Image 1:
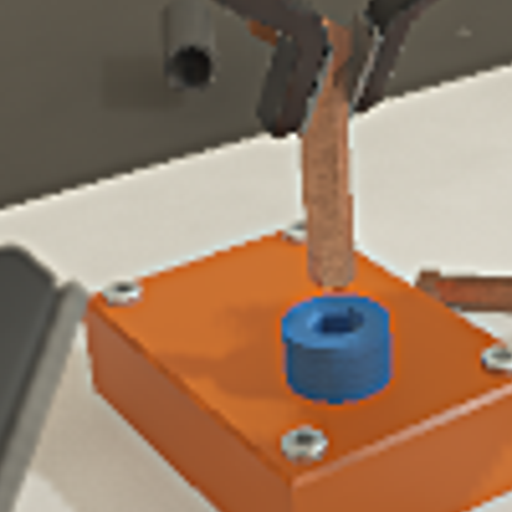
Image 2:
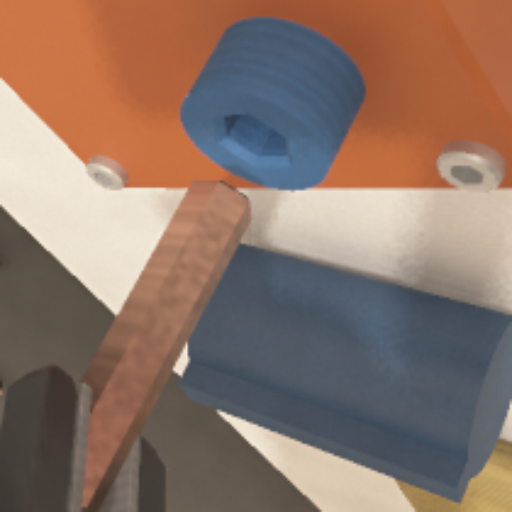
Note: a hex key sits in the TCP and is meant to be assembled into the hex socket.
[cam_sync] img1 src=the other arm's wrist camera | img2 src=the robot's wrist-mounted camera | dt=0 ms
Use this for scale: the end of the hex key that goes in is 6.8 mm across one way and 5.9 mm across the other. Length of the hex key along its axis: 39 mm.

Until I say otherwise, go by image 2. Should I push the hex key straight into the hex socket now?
Yes. It's lined up and straight, so guide it straight in.
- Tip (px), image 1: [332, 280]
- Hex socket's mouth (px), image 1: [335, 320]
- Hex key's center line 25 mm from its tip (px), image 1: [322, 117]
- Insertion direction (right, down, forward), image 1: [0.04, 0.86, 0.51]
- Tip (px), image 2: [224, 196]
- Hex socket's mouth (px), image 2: [252, 141]
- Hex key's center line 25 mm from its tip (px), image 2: [101, 422]
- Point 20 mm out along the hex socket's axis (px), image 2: [160, 310]
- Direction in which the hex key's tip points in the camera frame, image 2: [0.49, -0.80, 0.34]
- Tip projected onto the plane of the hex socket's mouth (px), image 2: [253, 142]
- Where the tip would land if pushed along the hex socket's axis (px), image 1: [335, 321]
